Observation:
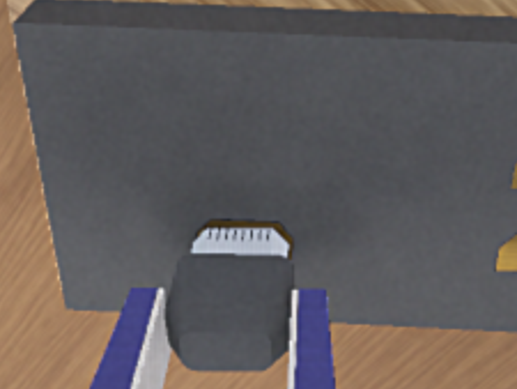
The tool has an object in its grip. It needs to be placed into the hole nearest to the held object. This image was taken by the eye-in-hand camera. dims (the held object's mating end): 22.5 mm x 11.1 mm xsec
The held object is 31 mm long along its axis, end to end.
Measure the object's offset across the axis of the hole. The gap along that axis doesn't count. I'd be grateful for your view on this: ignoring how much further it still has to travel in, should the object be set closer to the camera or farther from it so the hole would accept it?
closer
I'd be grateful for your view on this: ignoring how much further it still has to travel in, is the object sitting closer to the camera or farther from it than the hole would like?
farther
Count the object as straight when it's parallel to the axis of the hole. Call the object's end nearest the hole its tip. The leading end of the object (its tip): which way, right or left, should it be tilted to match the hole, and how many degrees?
Right, 1.7°
